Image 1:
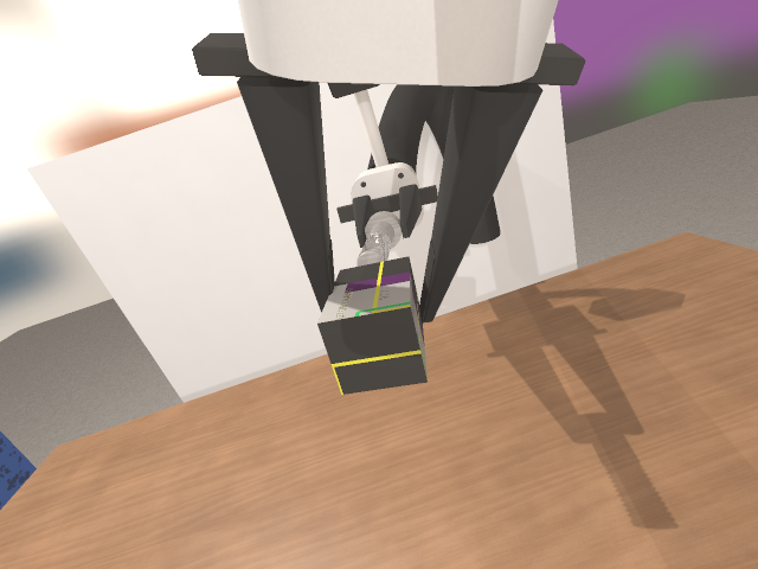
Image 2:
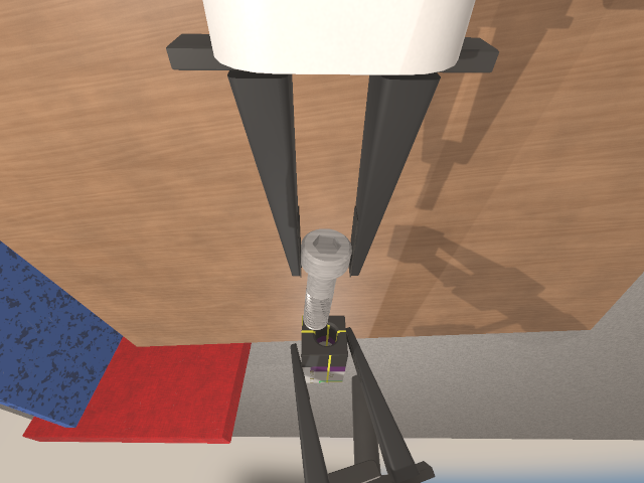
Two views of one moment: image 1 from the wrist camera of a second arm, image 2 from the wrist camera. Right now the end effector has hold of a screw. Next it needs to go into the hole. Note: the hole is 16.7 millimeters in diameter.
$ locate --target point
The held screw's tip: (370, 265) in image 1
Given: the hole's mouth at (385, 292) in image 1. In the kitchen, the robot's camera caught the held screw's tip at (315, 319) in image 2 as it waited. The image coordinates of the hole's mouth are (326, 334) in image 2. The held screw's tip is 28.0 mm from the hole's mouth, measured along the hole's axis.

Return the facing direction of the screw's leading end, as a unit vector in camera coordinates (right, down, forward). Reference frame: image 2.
[-0.09, 0.70, 0.71]
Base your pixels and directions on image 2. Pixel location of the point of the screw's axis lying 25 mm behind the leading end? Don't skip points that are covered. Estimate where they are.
(319, 297)
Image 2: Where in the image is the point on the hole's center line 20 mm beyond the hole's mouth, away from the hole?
(327, 319)
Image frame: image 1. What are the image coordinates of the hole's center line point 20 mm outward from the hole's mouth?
(387, 276)
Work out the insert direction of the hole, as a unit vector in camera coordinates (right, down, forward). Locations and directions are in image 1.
[-0.06, 0.41, -0.91]
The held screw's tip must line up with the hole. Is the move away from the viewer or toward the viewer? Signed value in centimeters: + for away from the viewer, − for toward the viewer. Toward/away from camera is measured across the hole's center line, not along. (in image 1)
0.13
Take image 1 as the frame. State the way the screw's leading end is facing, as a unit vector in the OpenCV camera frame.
[-0.12, 0.42, -0.90]
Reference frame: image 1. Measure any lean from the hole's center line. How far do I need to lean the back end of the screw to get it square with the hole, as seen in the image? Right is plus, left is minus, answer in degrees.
-3°
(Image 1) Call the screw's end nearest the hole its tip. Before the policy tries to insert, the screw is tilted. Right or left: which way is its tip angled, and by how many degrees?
Left, 3 degrees
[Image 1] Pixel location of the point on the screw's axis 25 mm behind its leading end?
(376, 249)
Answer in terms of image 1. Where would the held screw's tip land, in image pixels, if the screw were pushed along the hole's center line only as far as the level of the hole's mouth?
(365, 286)
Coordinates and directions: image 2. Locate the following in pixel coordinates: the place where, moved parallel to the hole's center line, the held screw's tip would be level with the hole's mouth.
(314, 340)
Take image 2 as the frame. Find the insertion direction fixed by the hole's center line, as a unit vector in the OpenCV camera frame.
[-0.03, 0.70, 0.71]
